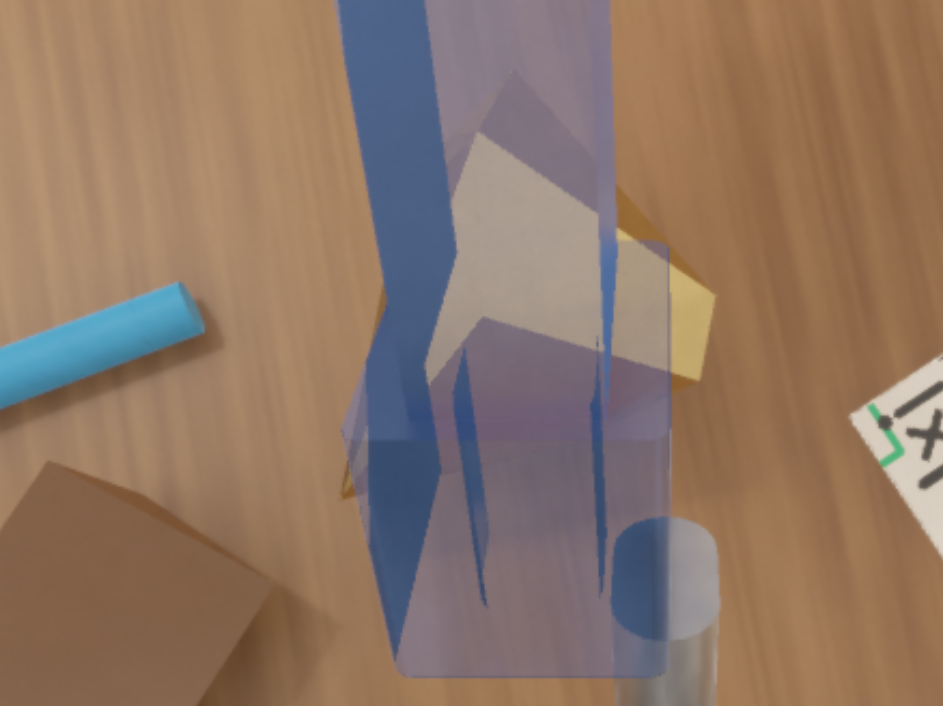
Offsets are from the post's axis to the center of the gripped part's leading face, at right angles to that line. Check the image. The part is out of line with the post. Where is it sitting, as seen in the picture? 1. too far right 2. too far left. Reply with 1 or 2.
2
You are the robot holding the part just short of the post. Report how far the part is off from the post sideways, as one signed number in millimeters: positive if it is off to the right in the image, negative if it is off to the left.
-10 mm
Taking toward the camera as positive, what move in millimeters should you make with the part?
2 mm
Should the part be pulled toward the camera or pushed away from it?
pulled
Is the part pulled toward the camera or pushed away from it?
pushed
